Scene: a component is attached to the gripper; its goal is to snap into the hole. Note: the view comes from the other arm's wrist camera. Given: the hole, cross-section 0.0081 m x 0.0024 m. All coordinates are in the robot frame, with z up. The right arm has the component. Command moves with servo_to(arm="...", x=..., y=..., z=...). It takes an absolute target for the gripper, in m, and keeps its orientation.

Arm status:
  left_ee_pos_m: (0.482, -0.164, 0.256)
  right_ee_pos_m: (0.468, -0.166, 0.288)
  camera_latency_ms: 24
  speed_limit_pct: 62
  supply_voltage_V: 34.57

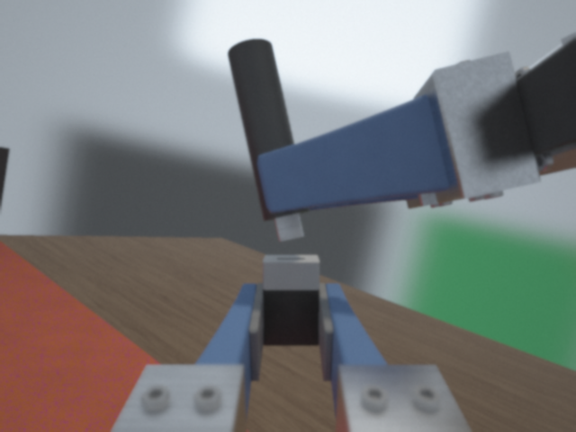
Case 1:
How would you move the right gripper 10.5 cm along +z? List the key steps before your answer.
Now at (0.468, -0.166, 0.288)
Move by (0.000, 0.000, 0.105)
x: 0.468 + 0.000 = 0.468
y: -0.166 + 0.000 = -0.166
z: 0.288 + 0.105 = 0.393
Answer: servo_to(arm="right", x=0.468, y=-0.166, z=0.393)
